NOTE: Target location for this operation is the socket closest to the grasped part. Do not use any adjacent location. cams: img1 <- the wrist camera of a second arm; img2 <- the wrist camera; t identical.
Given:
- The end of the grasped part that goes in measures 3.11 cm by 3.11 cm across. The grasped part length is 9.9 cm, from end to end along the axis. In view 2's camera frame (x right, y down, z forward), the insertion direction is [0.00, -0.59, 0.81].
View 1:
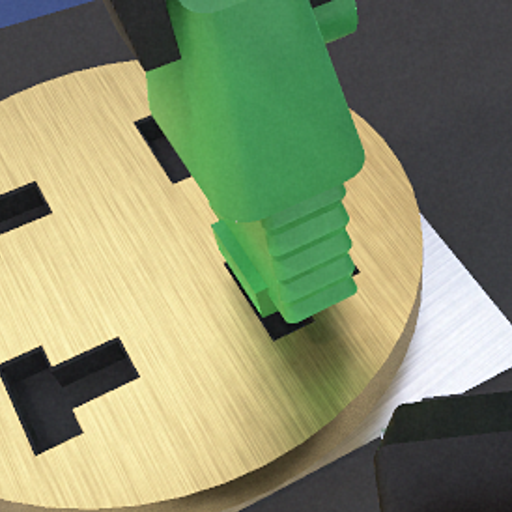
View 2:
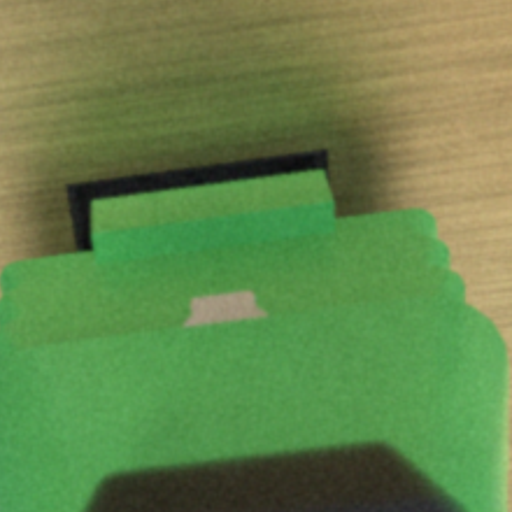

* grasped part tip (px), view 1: (285, 265)
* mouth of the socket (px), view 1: (298, 277)
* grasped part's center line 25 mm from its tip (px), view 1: (272, 207)
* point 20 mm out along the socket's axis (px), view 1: (289, 234)
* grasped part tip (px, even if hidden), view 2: (218, 287)
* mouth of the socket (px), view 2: (208, 287)
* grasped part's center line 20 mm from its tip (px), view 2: (226, 351)
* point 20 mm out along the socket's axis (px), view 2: (216, 350)
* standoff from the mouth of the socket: 6.8 mm
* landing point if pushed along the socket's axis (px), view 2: (215, 266)
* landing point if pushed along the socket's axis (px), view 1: (288, 278)

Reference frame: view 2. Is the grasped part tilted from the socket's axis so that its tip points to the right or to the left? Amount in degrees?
0°

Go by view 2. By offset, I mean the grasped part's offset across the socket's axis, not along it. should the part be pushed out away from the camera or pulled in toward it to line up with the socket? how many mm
pushed out away from the camera, 3.0 mm

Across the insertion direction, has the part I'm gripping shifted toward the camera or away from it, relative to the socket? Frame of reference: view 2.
It has shifted toward the camera.
